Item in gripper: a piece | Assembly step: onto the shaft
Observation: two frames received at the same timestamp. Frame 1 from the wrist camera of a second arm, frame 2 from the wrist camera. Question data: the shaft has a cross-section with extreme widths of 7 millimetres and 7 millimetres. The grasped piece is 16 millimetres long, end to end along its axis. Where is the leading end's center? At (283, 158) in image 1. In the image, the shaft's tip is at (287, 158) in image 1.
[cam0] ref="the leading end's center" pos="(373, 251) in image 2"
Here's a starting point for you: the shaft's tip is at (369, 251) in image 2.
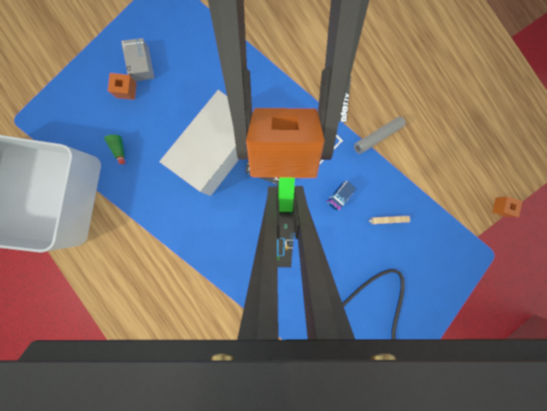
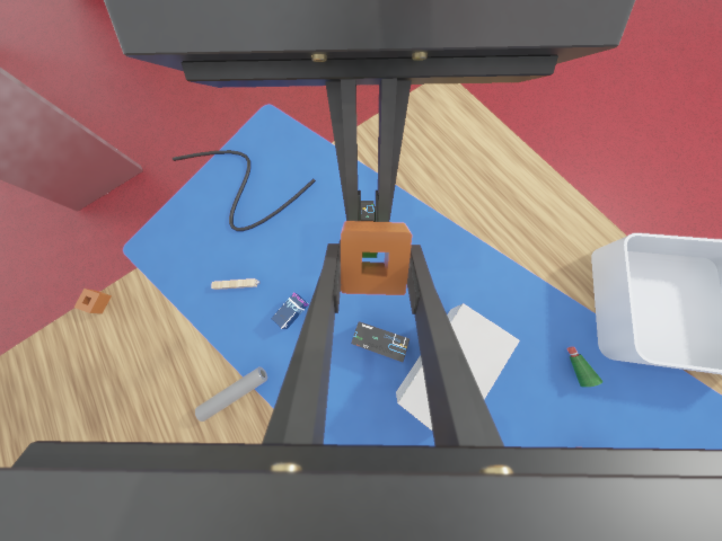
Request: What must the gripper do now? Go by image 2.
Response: Shift the piece 1.5 mm left. Then push it straight on.
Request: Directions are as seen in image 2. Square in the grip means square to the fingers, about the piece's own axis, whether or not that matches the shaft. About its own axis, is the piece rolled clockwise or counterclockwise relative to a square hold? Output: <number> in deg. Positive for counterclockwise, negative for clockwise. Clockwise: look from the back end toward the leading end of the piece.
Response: -1
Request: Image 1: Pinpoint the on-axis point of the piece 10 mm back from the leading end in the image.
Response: (284, 136)
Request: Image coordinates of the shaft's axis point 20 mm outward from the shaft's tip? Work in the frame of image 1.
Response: (289, 111)
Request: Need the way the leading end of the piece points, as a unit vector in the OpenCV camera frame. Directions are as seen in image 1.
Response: [0.01, 0.66, 0.75]
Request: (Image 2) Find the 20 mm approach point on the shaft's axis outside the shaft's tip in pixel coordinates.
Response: (371, 269)
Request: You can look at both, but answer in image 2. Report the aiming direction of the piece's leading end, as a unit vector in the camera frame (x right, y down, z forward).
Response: [0.00, -0.40, 0.92]
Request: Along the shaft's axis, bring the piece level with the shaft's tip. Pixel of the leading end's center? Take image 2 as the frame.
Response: (373, 250)
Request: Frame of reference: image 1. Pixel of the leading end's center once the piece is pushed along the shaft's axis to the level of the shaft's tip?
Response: (283, 158)
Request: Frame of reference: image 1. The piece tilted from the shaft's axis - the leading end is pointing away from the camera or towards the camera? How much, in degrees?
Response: 1 deg away
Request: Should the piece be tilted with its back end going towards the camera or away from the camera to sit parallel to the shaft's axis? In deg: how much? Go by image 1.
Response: 1 deg away
